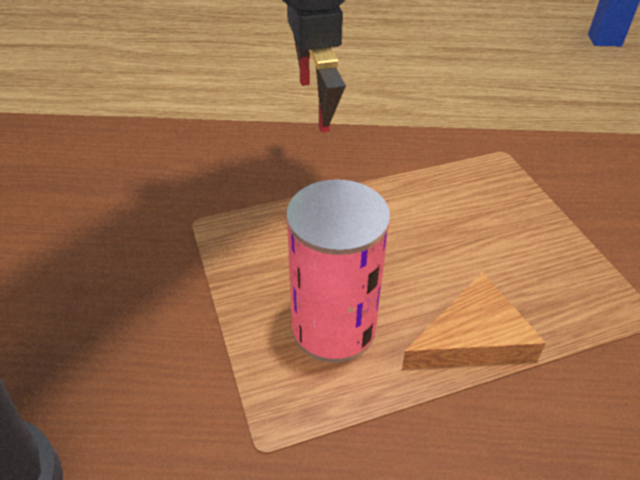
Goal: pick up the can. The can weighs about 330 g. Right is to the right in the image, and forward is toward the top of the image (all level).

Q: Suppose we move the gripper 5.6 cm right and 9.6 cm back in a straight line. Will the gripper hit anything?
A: No
